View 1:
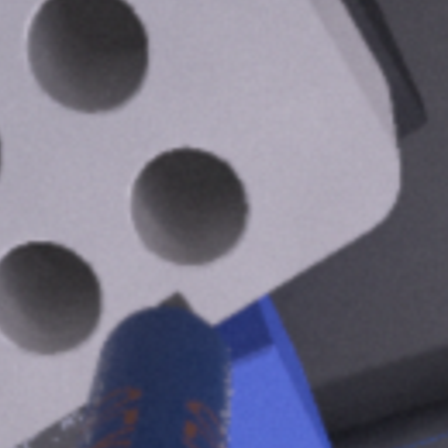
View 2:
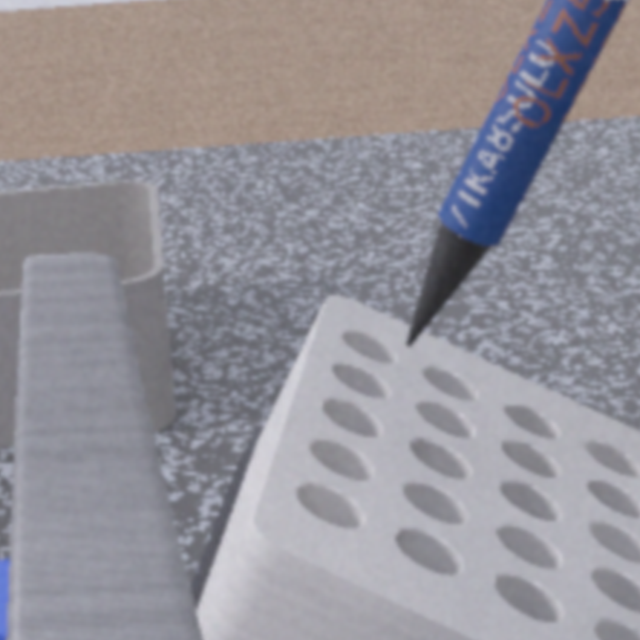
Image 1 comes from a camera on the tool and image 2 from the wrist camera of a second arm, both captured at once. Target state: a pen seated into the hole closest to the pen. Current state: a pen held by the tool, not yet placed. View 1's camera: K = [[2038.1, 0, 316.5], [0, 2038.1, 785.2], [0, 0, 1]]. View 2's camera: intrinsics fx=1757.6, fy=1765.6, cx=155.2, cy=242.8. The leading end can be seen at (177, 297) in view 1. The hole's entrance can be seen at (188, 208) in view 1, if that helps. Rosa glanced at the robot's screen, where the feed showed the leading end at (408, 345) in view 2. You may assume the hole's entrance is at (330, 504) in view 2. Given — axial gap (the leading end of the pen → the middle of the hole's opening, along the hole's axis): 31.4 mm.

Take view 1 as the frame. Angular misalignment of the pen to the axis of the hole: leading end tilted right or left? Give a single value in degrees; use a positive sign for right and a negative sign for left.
-1.0
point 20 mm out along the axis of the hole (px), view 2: (380, 404)
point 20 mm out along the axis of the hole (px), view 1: (176, 262)
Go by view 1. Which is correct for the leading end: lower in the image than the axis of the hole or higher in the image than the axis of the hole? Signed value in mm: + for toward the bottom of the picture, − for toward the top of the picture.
0
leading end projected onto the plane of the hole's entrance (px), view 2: (327, 505)
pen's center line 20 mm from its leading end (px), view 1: (166, 365)
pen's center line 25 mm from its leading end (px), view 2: (478, 209)
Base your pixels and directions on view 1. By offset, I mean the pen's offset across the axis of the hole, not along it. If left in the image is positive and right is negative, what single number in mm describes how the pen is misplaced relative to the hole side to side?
-1 mm
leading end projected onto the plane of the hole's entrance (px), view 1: (196, 207)
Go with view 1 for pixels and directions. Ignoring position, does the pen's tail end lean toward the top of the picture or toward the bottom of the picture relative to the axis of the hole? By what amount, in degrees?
1.3 deg up
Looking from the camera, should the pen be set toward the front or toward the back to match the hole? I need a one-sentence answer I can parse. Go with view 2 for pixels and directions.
It should be set toward the back.
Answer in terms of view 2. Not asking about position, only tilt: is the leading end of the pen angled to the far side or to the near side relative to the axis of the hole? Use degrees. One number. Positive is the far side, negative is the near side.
1.5
